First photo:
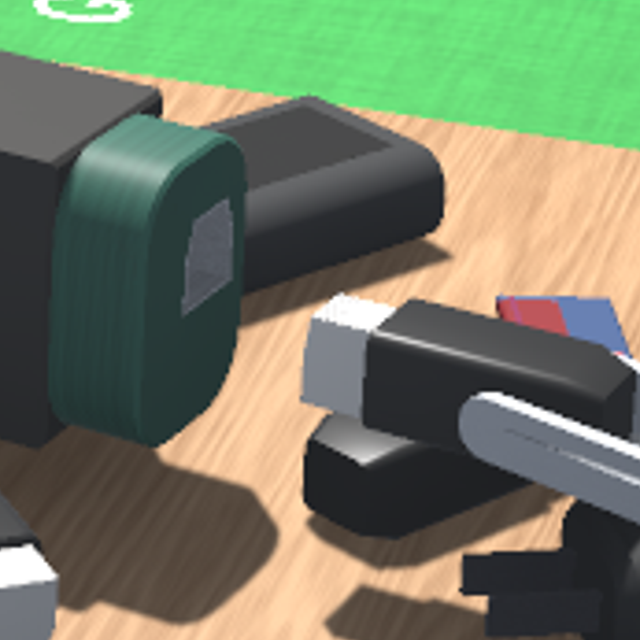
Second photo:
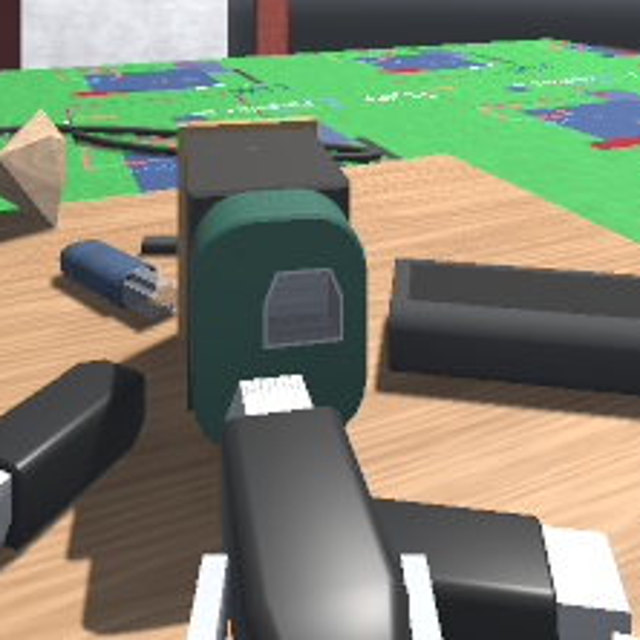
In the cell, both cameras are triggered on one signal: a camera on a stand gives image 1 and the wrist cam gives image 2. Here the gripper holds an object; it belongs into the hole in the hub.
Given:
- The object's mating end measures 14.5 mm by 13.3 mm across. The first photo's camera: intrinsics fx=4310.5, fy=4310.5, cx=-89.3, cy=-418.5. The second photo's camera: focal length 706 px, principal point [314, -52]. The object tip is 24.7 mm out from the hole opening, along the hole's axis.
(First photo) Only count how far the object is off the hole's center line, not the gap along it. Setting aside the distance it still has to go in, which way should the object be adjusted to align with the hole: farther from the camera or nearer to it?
Farther

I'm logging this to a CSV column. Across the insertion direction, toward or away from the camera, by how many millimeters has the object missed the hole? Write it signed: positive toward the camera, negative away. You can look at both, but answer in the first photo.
6.8

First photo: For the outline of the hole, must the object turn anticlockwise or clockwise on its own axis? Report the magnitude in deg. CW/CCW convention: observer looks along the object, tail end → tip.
1° anticlockwise

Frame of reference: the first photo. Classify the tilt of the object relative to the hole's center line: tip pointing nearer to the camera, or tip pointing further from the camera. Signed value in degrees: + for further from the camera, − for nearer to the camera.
-1
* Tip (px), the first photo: [321, 345]
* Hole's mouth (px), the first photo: [209, 253]
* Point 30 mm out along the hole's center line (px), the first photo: [382, 298]
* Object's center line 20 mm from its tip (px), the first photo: [442, 376]
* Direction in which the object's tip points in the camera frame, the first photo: [-0.87, -0.15, 0.47]
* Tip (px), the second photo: [269, 417]
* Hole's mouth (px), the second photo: [303, 307]
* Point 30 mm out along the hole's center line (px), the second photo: [336, 398]
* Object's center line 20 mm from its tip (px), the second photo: [291, 509]
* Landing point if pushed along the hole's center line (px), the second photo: [253, 337]
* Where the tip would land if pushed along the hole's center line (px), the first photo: [177, 306]
